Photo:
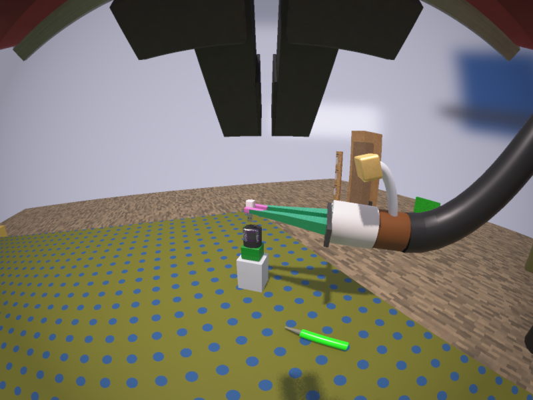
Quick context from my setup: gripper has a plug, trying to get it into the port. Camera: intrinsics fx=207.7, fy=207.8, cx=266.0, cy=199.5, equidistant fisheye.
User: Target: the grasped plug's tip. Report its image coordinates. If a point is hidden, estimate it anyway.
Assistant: [250, 220]

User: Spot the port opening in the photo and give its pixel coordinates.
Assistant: [254, 227]

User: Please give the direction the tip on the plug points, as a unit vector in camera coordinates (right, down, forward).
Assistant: [-0.01, 0.97, 0.25]

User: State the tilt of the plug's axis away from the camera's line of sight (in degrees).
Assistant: 69.5°

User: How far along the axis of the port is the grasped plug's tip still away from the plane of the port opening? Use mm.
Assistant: 10.9 mm

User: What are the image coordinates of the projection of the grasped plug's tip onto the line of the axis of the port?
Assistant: [254, 220]

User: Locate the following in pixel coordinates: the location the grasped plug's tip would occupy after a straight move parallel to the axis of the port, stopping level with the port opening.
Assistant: [250, 227]

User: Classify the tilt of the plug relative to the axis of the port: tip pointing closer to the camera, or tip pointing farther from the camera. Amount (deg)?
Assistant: Can't tell exactly from this view: somewhere between 13.0° closer and 18.0° farther. A closer look or another angle would help.

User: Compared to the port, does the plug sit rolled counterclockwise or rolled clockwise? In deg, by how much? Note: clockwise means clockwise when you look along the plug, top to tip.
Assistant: Unclear from this view: probably between 47.0° clockwise and 41.0° counterclockwise. A closer look or another angle would help.
